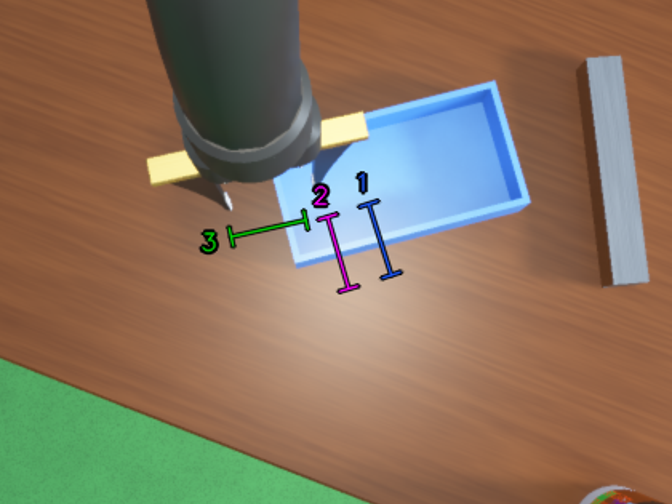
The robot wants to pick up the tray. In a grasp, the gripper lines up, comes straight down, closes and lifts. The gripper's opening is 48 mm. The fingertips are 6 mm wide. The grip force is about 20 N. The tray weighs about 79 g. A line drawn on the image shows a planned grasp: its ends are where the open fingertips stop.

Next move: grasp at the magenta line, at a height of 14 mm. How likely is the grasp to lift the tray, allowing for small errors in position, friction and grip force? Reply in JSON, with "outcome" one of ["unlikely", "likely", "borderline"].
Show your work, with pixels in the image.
Open fingertips: (327, 216) and (348, 288)
Way in: clear.
The fingers overlap it by 18 mm from their tips.
Width at the pads: 3 mm
Once gripped, the pads press on it head-on.
Weight: about 79 g
Center of mass: (393, 177), 61 mm horizontally from the middle of where it's gripped
The pads can hold that.
Answer: {"outcome": "likely"}
